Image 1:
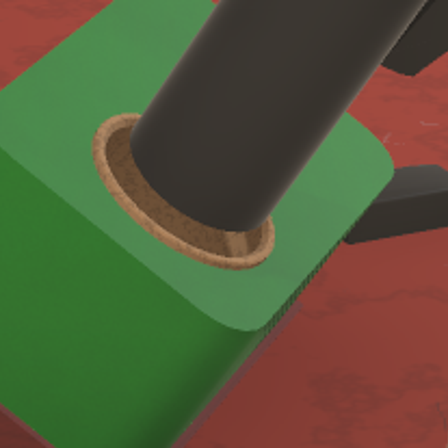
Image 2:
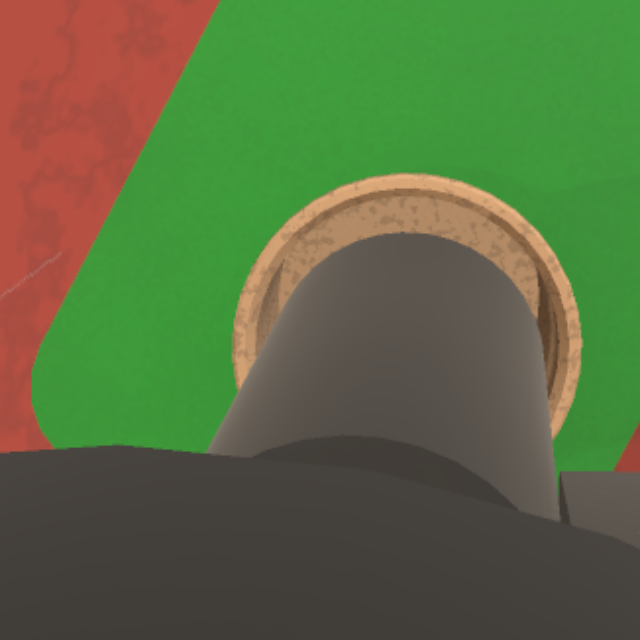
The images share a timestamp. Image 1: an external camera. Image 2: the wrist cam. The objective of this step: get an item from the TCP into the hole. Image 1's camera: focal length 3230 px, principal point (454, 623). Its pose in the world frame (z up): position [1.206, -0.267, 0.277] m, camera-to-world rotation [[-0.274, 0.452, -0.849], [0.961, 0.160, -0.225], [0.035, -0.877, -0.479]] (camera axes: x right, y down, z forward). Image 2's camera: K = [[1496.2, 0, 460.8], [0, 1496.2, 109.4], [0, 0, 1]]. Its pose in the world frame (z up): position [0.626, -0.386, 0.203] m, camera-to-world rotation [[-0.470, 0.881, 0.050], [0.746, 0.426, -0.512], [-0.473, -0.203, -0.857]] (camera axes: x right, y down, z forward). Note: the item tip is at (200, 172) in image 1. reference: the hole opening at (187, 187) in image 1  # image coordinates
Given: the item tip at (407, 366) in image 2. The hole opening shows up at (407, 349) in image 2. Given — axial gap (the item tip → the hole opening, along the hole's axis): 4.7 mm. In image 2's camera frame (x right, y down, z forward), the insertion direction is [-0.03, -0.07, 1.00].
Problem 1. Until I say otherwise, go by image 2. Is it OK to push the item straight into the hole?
Not yet. Swing the item's tail end 3 degrees right and 4 degrees up in the image, pivoting on its tip. Then slide it straight in.
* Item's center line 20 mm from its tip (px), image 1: (253, 98)
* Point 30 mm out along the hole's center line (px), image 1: (272, 73)
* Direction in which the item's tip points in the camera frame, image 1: [-0.53, 0.61, 0.59]
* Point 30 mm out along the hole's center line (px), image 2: (405, 422)
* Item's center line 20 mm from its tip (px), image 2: (395, 428)
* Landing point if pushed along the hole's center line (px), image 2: (407, 356)
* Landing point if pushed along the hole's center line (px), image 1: (187, 189)

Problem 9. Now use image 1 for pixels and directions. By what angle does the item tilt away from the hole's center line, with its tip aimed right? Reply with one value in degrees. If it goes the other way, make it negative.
+1

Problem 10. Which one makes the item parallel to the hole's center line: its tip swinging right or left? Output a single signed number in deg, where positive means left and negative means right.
+1
